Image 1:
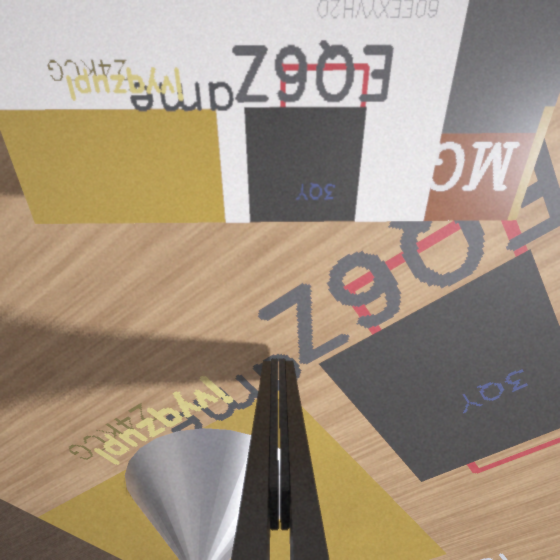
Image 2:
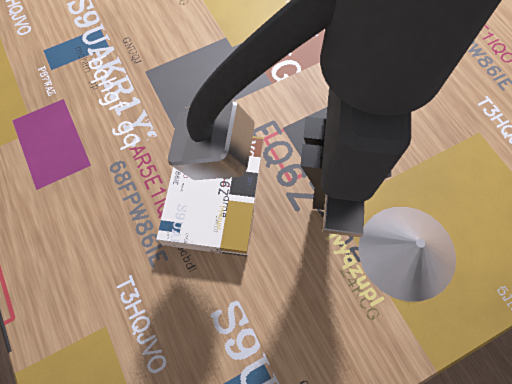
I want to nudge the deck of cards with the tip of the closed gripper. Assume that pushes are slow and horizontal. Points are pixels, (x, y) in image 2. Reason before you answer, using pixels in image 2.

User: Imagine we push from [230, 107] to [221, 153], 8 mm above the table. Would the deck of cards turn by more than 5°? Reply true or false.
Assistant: Center of mass: [213, 190]
The line of the push goes through the center of mass.
That leaves almost no lever to turn it.
Answer: false
